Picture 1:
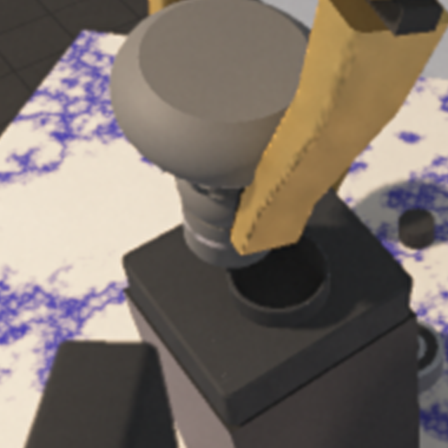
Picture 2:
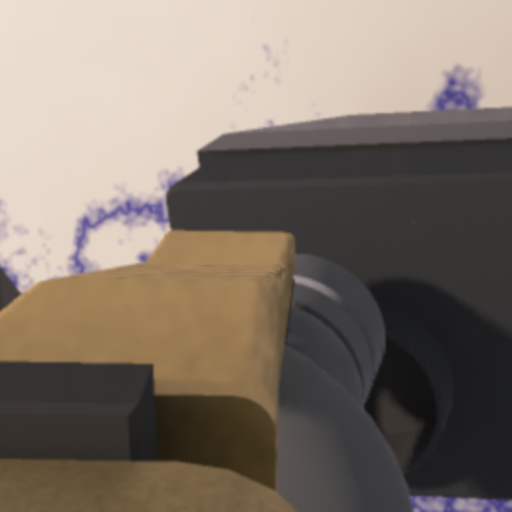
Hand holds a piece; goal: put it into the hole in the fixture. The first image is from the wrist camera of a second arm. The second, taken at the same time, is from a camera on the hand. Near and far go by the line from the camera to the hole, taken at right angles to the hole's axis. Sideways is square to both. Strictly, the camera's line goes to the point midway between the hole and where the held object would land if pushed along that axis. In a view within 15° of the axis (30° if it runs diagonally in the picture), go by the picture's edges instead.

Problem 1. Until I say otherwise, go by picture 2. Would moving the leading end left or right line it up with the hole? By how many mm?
Right, 14.7 mm

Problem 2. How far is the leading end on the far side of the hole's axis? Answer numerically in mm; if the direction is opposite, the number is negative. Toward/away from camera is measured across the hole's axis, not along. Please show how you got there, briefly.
Picture 2: leading end at (305, 328), hole at (355, 404)
Picture 1: leading end at (230, 231), hole at (278, 268)
Let g be the gap along the axis, d the offset away from picture 2's camera, and s the offset to the right in picture 2
s ≈ -14.7 mm
In picture 2 it looks -6.8 mm out along the axis: 0.52 g + 0.85 d + 0.06 s = -6.8
In picture 1 it looks 11.9 mm out along the axis: 0.56 g - 0.83 d - 0.06 s = 11.9
Solving: g = 4.9 mm, d = -10.0 mm
Answer: -10.0

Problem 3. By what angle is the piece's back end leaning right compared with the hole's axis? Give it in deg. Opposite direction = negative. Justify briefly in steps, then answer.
Leading end at (305, 328)
10 mm back along its center line: (289, 353)
If it were straight, that would be at (286, 352)
The difference has a component of 3.6 px right
At about 6.12 px/mm, that's 3.6 / 6.12 = 0.6 mm
Its back end leans asin(0.6 / 10) = 3° that way, so its leading end points left
Answer: 3
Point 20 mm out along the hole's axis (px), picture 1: (276, 230)
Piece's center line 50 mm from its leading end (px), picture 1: (228, 118)
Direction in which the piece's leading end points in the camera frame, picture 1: [-0.13, 0.48, 0.87]
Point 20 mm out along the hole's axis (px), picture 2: (323, 460)
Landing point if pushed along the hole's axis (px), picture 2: (313, 317)
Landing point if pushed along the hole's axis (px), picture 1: (232, 240)

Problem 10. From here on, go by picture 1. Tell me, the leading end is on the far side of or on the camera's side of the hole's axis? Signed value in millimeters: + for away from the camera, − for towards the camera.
11.6

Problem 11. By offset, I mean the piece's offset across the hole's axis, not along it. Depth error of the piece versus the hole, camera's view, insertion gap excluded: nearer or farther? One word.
farther
